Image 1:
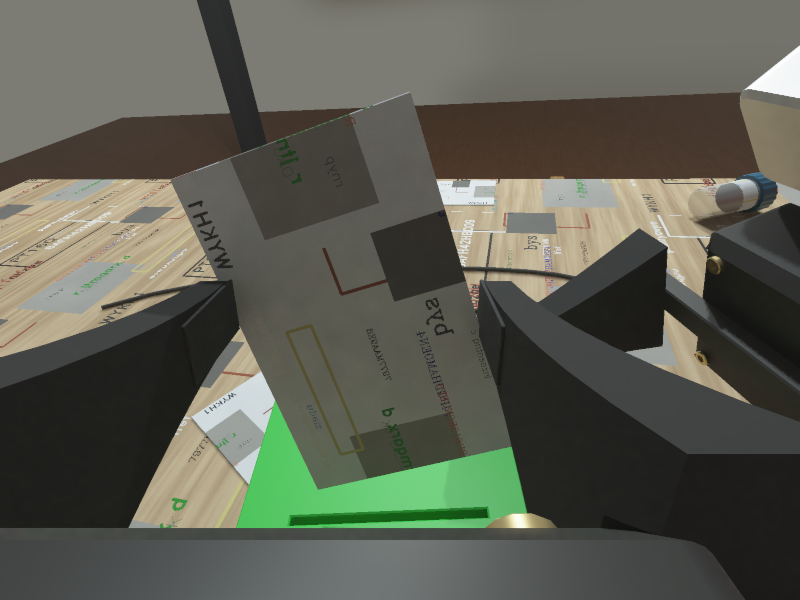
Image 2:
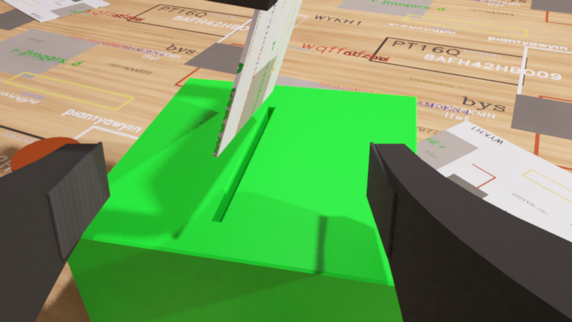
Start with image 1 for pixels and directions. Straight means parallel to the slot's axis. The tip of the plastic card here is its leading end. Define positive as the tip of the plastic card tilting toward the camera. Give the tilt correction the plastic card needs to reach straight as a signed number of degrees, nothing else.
-18.7
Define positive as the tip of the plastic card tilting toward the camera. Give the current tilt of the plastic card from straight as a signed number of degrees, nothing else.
18.7
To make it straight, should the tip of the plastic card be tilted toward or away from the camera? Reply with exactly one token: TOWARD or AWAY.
AWAY
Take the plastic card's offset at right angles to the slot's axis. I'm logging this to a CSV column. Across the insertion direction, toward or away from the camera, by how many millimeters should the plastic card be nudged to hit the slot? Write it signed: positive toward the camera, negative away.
2
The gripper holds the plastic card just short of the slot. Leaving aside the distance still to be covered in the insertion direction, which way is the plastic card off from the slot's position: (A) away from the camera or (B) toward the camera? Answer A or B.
A
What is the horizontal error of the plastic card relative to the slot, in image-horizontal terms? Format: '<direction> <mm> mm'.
right 9 mm
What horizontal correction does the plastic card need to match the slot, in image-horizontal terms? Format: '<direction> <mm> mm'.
left 9 mm
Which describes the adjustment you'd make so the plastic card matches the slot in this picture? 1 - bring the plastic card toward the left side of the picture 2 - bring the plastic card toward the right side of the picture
1
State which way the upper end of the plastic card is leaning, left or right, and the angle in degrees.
Left, 10.6 degrees
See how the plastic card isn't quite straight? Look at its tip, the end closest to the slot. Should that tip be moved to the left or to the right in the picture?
Left
